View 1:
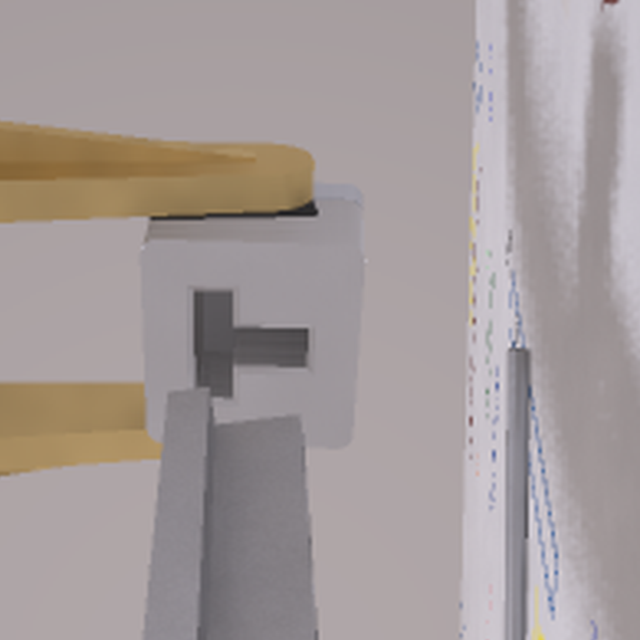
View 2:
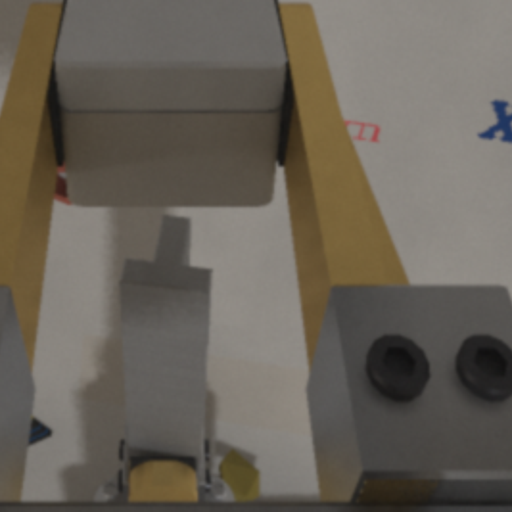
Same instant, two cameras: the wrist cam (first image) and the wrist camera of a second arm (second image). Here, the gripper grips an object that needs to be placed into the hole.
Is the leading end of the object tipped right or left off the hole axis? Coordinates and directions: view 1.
Left
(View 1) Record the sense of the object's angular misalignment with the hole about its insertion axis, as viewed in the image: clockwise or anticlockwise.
anticlockwise
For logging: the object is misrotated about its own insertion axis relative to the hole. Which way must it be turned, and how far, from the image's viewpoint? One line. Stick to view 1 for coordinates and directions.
clockwise 8 degrees
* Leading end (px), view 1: (240, 439)
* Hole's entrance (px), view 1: (250, 349)
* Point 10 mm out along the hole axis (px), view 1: (246, 381)
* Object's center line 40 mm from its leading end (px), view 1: (238, 631)
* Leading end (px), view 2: (170, 249)
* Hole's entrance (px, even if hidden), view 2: (170, 136)
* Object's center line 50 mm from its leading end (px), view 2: (169, 399)
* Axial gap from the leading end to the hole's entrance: 26.3 mm
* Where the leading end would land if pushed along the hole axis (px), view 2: (170, 136)
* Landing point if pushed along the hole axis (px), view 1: (251, 349)
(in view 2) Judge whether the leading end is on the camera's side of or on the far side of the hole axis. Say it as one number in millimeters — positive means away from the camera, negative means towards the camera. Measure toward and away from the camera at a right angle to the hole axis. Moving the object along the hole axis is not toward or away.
0.1
